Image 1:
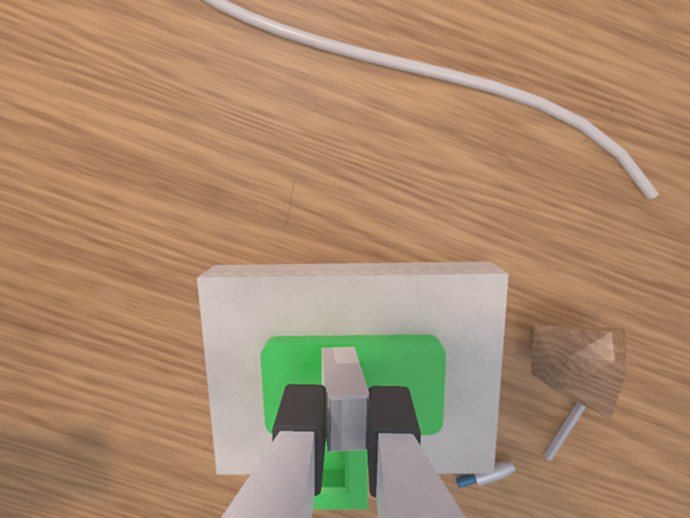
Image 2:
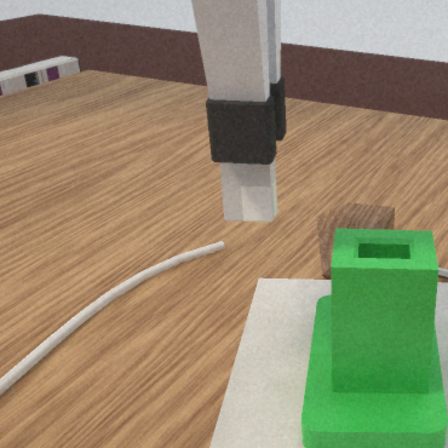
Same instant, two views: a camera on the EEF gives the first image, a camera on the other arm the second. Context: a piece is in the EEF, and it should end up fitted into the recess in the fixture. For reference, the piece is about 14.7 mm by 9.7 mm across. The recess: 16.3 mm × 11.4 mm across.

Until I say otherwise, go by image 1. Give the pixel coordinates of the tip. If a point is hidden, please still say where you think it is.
(337, 369)

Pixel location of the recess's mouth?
(328, 470)

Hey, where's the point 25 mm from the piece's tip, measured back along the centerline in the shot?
(347, 417)

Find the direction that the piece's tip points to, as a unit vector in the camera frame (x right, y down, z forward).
[-0.11, -0.20, 0.97]

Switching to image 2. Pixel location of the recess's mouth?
(384, 248)

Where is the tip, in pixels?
(251, 217)

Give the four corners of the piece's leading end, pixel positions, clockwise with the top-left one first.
(233, 213), (275, 214), (270, 222), (227, 221)

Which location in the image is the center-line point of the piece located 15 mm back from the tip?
(248, 169)

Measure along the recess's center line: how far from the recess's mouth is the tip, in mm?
7 mm

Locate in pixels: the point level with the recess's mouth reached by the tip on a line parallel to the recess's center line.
(253, 238)

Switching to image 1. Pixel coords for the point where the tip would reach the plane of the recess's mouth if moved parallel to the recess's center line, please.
(338, 358)

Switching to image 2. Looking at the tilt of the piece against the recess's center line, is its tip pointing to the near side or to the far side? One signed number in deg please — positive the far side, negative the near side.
-7

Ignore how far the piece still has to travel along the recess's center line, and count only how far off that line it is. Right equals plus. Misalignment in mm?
-41 mm

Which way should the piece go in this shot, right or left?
It should go right.

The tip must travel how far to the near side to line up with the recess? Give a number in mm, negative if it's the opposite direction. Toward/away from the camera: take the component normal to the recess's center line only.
8

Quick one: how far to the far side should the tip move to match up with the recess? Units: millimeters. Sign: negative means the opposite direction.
-8
